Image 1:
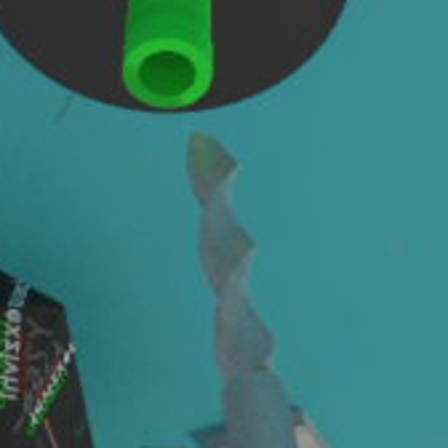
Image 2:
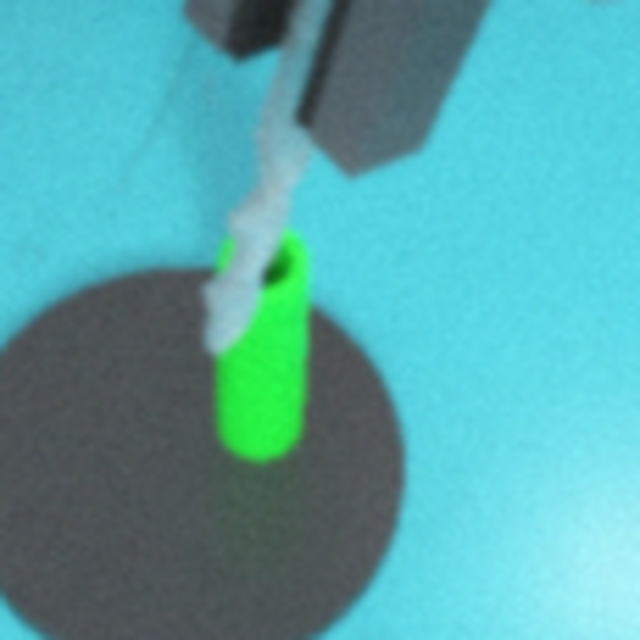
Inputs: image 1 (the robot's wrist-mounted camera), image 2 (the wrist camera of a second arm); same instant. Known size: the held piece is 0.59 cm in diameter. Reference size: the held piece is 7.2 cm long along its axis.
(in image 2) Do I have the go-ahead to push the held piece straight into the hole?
No. Tilt the held piece's back end 10° to the left, pivoting on its leading end. Move the held piece 4.8 mm to the right and 9.7 mm away from the viewer. Then push it straight in.
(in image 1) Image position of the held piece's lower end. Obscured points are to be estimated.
(209, 147)
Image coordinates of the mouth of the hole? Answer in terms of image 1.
(167, 74)
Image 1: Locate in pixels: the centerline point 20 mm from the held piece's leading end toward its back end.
(228, 253)
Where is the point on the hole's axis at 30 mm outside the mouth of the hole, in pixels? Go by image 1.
(159, 269)
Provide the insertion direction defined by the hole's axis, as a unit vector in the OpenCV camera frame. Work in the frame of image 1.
[-0.06, -0.66, 0.75]
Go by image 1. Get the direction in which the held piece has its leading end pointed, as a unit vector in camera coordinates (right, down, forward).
[-0.16, -0.54, 0.82]
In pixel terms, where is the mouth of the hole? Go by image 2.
(263, 261)
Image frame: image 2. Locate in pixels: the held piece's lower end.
(218, 330)
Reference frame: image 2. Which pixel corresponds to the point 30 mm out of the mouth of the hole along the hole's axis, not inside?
(268, 106)
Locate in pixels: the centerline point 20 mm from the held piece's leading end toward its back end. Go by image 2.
(252, 233)
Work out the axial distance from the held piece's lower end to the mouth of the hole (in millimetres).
1.8 mm
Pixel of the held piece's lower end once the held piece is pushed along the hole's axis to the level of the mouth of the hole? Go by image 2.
(218, 338)
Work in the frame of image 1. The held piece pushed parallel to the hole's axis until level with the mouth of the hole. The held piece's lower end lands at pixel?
(209, 137)
